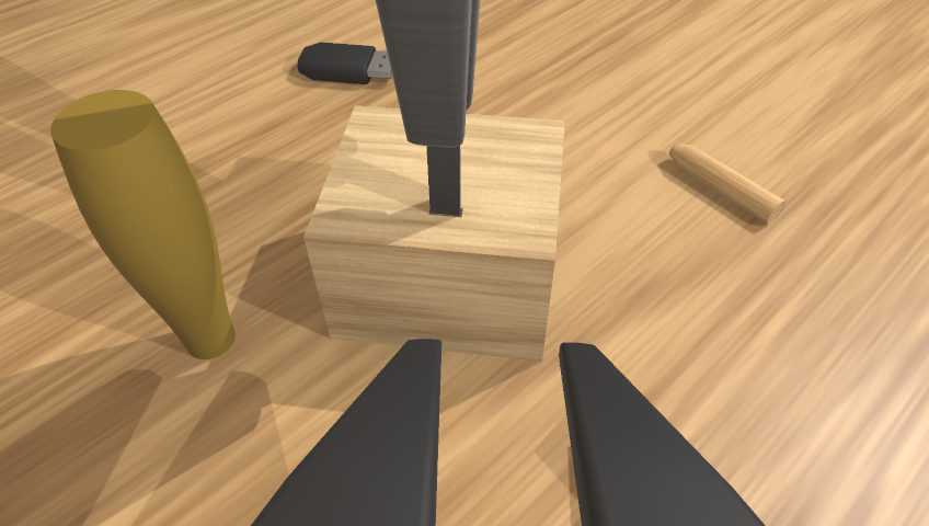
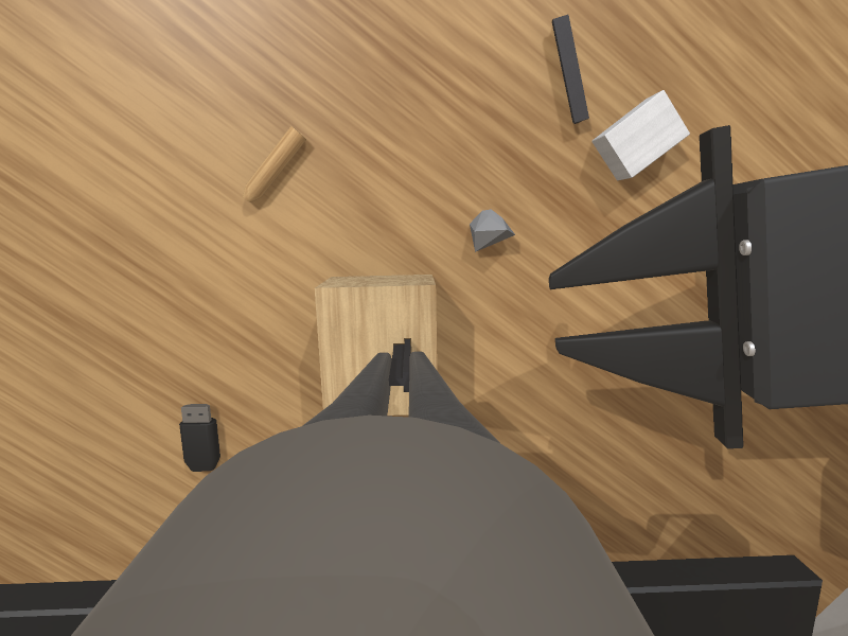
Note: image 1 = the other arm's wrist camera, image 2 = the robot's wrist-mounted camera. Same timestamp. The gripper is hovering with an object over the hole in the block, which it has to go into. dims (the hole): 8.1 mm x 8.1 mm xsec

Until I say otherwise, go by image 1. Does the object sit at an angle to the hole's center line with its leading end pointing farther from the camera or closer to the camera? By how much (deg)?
0 deg
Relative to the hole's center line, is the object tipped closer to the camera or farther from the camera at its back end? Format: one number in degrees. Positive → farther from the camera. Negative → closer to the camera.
0
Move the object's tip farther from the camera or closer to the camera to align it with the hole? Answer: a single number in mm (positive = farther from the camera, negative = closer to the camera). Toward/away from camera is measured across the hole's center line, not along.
0.0
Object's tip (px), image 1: [447, 203]
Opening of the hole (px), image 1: [447, 204]
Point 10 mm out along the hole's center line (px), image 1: [446, 173]
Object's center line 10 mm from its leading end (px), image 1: [446, 173]
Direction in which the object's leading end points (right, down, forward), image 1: [0.00, 0.65, 0.76]
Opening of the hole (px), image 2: [402, 347]
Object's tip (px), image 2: [402, 347]
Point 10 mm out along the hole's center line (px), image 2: [401, 353]
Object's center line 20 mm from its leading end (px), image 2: [401, 360]
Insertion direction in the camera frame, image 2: [-0.02, -0.21, 0.98]
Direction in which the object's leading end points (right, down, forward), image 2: [-0.02, -0.20, 0.98]
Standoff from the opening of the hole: 0.2 mm
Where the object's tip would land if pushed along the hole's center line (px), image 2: [402, 347]
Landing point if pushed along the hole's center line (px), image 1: [447, 204]
